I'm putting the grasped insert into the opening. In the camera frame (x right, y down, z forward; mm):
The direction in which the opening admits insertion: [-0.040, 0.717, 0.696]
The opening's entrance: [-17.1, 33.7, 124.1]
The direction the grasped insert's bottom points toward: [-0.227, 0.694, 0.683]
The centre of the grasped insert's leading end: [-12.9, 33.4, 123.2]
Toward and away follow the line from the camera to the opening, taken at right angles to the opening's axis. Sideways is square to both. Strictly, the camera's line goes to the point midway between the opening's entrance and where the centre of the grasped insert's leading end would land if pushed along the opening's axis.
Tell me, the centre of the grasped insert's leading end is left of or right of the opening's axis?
right
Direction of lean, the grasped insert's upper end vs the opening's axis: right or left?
right
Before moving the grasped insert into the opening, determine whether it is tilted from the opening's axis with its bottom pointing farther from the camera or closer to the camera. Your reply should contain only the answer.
farther
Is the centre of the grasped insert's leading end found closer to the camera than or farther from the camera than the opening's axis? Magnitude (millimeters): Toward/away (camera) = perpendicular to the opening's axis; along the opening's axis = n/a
1.2 mm closer
